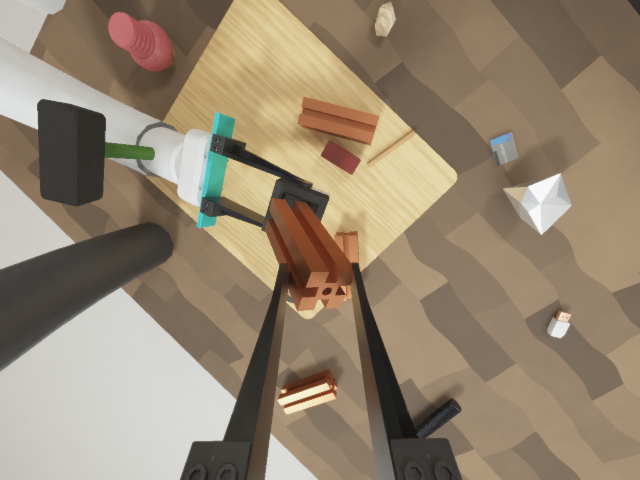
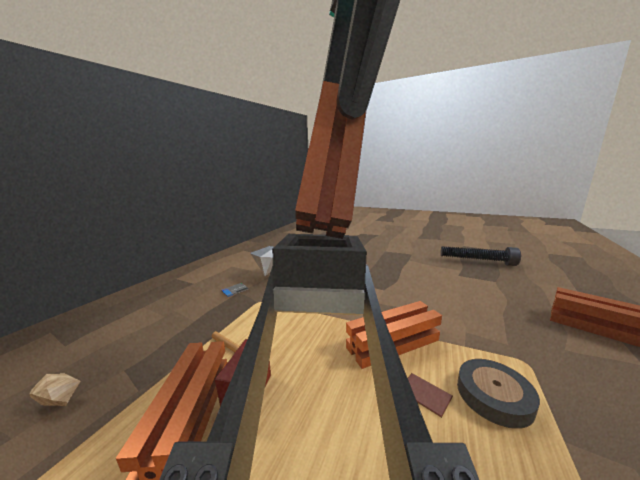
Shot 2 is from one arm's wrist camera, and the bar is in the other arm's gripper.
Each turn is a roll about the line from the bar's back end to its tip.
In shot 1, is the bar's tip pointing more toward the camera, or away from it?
Away

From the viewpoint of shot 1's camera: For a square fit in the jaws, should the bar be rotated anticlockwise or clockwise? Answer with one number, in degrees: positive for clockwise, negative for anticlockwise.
-19

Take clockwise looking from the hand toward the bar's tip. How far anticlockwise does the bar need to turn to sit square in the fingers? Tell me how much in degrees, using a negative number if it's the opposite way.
19

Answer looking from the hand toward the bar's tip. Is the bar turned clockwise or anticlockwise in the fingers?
Clockwise
